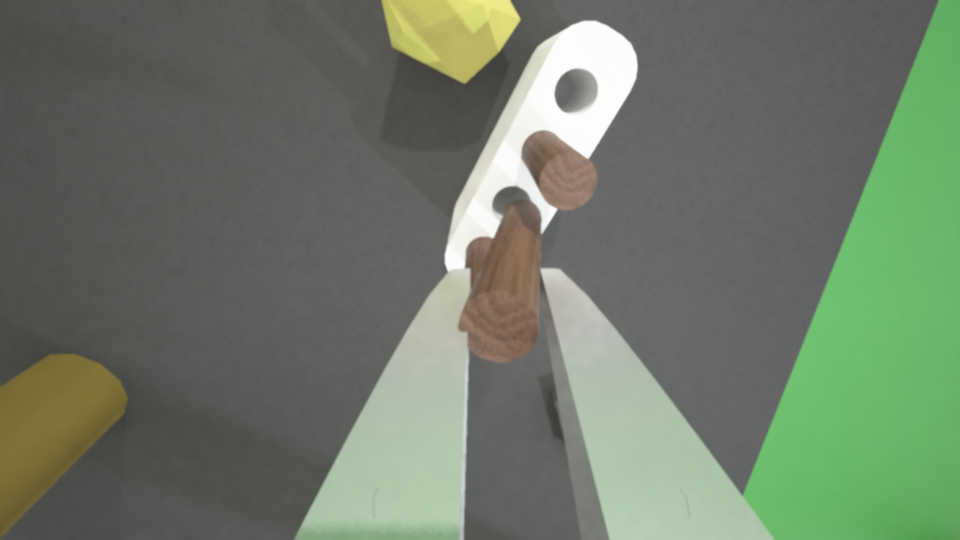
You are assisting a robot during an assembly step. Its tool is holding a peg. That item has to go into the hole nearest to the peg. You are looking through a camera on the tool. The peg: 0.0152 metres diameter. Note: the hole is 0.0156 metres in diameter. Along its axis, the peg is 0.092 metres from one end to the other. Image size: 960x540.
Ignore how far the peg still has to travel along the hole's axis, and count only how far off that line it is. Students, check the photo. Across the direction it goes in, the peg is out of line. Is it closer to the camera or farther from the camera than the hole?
Farther

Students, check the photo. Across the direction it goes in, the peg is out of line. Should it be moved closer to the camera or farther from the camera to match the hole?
Closer

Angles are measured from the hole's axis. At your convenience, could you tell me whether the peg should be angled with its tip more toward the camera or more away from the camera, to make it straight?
Toward

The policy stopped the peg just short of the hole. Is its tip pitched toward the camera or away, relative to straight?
Its tip is pitched away from the camera.

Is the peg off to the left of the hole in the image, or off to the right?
It's off to the right.

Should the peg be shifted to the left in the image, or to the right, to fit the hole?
It should be shifted to the left.

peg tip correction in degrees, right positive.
-7
